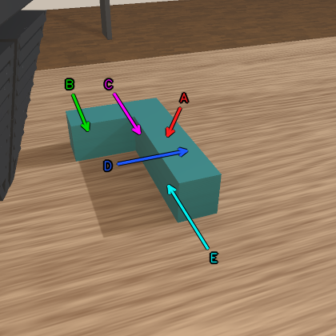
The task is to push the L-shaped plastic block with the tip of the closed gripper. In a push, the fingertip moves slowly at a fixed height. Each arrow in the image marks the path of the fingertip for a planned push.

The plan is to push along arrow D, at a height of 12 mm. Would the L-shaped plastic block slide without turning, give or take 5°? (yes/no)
no
